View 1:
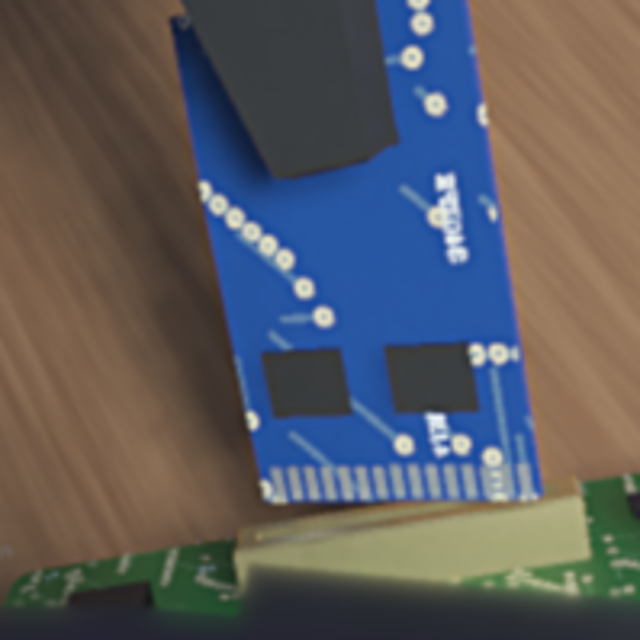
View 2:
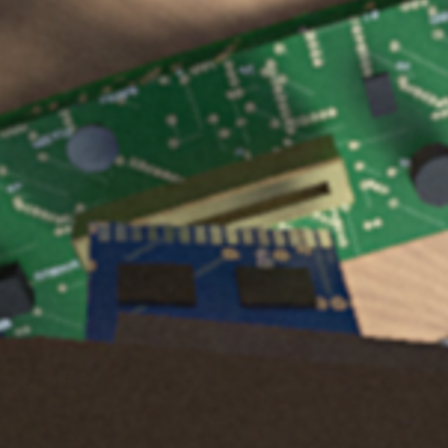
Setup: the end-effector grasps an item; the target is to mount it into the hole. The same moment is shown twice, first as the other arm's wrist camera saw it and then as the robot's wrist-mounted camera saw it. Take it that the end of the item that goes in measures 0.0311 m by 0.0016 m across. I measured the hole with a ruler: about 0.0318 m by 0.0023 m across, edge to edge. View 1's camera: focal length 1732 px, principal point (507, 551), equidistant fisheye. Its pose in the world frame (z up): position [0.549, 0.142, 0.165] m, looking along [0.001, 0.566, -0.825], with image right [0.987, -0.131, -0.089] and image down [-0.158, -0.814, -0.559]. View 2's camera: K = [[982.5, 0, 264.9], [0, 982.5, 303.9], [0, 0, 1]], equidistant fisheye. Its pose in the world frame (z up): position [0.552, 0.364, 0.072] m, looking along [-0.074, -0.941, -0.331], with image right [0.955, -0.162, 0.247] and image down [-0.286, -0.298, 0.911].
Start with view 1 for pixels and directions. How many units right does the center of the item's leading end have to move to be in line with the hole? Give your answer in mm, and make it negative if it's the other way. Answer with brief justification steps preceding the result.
Tip at (400, 498), hole at (406, 512)
Gap along the axis ≈ 1.6 mm
Pushed straight in, it lands at (403, 512)
Its miss has a component of 3.0 px left
Scale that way ≈ 9.54 px/mm
Offset = 3.0 / 9.54 = 0.3 mm
So: 0.3
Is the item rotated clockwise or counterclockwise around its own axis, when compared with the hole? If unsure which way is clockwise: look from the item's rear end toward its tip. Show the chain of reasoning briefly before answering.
Across its tip, its midline runs from (269, 499) to (541, 497)
Matched to the hole, that would run from (254, 522) to (548, 474)
So it's rolled about 23° clockwise
So: clockwise
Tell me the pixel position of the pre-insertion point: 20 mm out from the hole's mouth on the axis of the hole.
(373, 331)
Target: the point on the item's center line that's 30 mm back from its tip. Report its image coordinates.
(350, 222)
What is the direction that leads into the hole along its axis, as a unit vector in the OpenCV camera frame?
[0.14, 0.91, 0.40]
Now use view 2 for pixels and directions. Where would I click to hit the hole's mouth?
(212, 222)
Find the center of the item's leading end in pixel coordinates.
(210, 230)
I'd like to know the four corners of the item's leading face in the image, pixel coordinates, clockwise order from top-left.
(89, 221), (330, 229), (328, 239), (88, 232)
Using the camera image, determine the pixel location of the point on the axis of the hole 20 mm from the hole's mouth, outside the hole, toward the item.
(226, 319)
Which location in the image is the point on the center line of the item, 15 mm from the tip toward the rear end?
(221, 302)
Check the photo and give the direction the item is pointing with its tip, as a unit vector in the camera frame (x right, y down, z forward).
[-0.12, -0.61, 0.78]
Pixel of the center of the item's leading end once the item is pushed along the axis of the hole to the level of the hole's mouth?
(209, 223)
